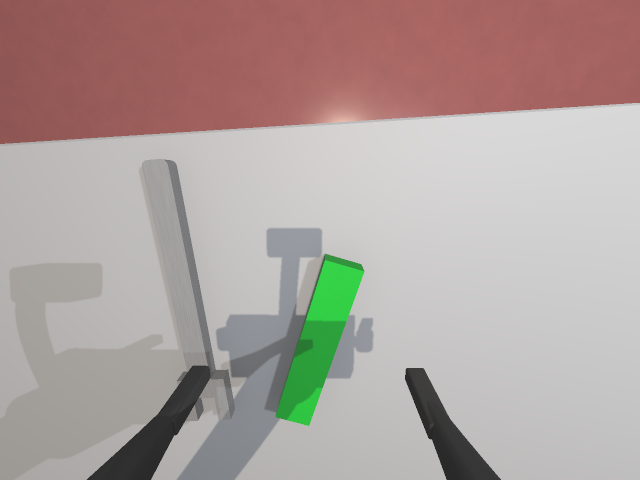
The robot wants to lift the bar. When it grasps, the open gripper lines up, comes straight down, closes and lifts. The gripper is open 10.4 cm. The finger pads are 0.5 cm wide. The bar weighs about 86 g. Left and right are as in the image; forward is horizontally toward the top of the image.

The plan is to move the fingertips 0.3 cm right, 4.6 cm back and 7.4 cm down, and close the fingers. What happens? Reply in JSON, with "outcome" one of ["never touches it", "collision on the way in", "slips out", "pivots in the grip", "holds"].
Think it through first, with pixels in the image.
Open fingertips: [257, 353] and [378, 354]
Their height above the table: 2.0 cm
Way in: clear.
Between the pads: nothing. They close 0.2 cm short of it.
Answer: {"outcome": "never touches it"}
